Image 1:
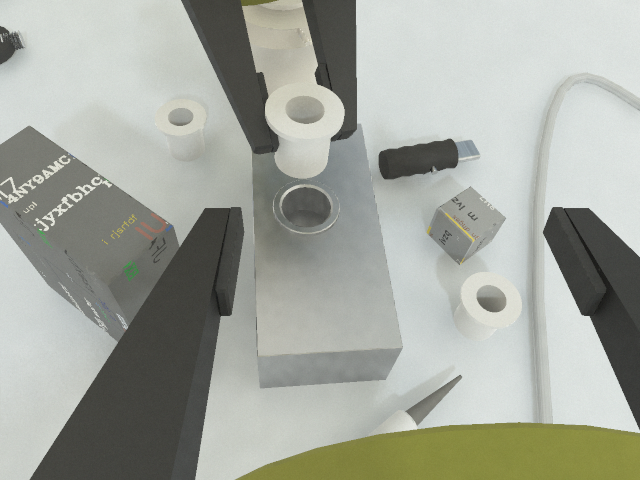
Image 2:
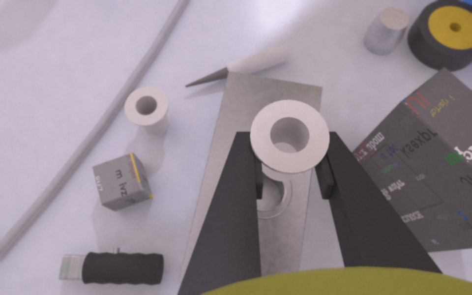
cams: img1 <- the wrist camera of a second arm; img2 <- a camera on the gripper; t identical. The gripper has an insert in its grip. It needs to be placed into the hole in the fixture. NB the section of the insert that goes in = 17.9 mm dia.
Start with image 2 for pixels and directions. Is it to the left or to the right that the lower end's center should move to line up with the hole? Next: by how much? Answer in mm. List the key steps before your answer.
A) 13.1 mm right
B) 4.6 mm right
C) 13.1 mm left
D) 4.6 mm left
Lower end at [281, 157], hole at [263, 189]
Gap along the axis ≈ 33.8 mm
Pushed straight in, it lands at [273, 180]
Its miss has a component of 9.9 px to the right
Scale that way ≈ 2.17 px/mm
Offset = 9.9 / 2.17 = 4.6 mm
Final answer: D

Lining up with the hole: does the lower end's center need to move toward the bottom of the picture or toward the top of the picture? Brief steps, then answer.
Lower end at [281, 157], hole at [263, 189]
Gap along the axis ≈ 33.8 mm
Pushed straight in, it lands at [273, 180]
Its miss has a component of 8.4 px toward the top of the picture
Scale that way ≈ 2.12 px/mm
Offset = 8.4 / 2.12 = 4.0 mm
Final answer: Down
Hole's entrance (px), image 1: [306, 205]
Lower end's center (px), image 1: [301, 157]
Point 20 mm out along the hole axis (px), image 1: [308, 172]
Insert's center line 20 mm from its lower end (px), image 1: [304, 114]
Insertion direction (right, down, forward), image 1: [-0.06, 0.55, 0.83]
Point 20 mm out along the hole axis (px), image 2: [266, 177]
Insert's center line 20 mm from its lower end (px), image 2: [288, 137]
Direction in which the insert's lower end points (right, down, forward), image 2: [0.02, 0.35, 0.94]
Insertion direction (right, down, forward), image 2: [0.01, 0.35, 0.94]
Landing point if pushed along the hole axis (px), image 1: [297, 215]

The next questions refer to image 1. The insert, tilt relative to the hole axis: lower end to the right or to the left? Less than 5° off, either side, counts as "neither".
neither

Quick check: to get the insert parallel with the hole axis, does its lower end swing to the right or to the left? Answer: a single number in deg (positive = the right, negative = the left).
+1
